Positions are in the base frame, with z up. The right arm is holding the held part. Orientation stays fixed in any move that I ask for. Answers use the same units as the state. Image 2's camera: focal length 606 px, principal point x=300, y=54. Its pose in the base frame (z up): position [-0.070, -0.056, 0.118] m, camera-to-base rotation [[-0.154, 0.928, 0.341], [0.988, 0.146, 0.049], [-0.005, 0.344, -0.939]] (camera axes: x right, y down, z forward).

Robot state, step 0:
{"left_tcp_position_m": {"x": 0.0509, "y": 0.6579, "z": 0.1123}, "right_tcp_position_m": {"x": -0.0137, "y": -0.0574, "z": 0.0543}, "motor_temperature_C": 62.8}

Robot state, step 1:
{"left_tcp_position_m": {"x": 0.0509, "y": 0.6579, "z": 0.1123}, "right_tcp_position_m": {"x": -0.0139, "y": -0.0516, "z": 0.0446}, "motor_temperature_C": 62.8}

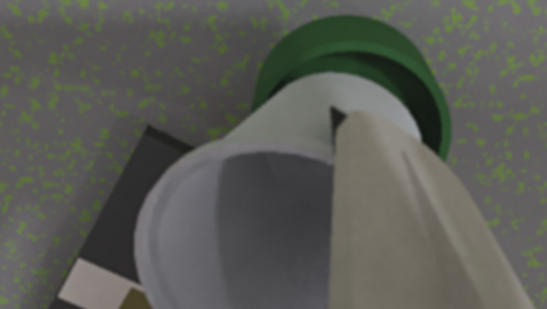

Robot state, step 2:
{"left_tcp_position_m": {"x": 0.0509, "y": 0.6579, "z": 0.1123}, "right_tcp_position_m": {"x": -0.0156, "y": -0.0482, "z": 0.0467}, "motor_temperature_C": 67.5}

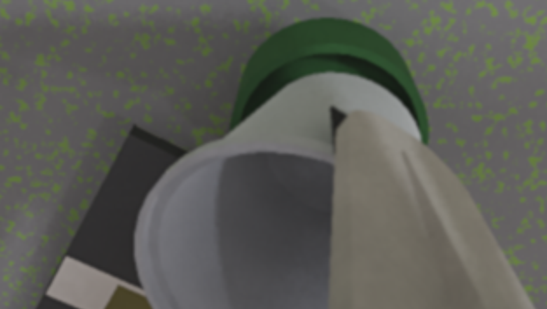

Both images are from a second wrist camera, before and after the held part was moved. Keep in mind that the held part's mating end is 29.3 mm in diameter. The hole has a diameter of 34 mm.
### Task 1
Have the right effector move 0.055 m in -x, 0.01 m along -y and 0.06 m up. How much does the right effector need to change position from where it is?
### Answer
{"x": -0.0550, "y": -0.0100, "z": 0.0600}
